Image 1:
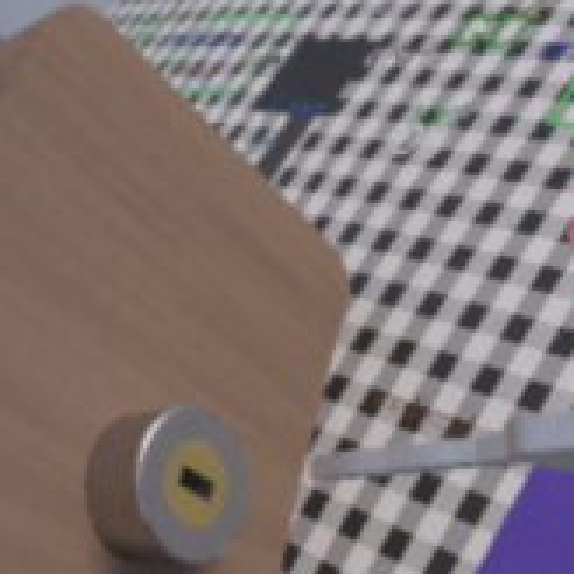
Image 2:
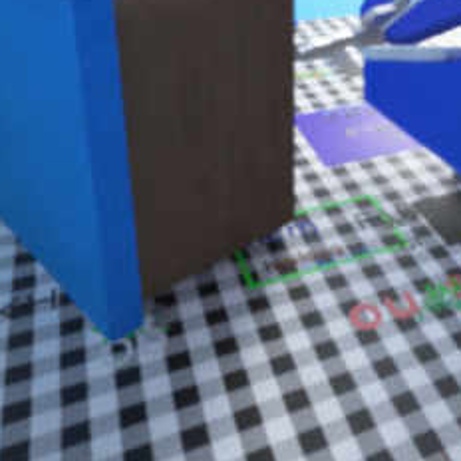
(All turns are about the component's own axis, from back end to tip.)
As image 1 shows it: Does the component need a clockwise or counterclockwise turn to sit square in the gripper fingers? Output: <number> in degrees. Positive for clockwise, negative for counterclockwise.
0
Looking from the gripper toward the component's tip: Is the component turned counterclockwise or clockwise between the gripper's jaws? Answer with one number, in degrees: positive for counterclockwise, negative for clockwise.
0
